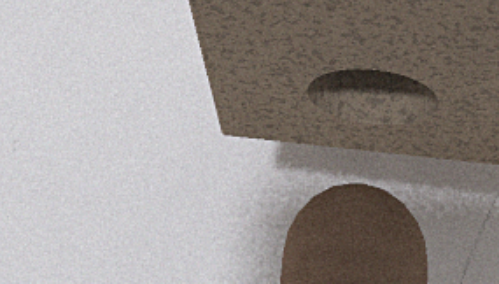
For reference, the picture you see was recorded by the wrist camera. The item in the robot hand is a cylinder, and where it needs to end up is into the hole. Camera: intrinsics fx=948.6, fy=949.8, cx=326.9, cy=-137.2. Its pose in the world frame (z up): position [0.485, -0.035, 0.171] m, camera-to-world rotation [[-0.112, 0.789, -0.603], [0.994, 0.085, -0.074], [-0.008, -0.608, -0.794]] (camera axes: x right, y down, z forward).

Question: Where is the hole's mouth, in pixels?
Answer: (372, 98)
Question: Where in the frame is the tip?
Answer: (358, 187)
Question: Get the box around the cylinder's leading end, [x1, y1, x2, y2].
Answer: [345, 183, 372, 191]
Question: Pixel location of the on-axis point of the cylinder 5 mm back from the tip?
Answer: (356, 236)
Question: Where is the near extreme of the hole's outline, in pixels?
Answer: (375, 69)
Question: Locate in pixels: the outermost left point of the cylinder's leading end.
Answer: (344, 186)
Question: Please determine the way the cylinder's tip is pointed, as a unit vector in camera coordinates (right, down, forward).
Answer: [0.07, -0.82, 0.56]
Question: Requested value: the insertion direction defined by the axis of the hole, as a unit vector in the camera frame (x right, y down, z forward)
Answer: [0.11, -0.79, 0.60]
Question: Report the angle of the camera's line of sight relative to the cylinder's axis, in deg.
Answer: 74°
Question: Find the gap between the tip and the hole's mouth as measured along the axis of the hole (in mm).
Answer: 11 mm
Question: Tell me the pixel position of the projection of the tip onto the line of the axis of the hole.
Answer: (363, 196)
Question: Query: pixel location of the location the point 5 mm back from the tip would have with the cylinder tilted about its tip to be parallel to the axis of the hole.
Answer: (354, 235)
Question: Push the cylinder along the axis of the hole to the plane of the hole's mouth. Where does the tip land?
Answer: (368, 87)
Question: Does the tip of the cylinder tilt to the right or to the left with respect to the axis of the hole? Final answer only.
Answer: left
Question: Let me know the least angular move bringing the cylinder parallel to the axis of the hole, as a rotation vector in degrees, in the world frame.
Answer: [0, -3, -2]
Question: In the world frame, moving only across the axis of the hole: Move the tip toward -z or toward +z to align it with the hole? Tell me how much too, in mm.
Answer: -z, 3 mm
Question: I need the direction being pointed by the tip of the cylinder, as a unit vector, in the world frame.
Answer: [-1.00, -0.04, 0.05]
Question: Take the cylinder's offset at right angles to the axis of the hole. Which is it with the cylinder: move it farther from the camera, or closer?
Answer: Move it farther from the camera, 3 mm.
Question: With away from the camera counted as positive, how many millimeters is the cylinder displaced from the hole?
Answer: -3 mm
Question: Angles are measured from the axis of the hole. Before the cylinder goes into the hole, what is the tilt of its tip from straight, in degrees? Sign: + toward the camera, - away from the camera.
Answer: +3°
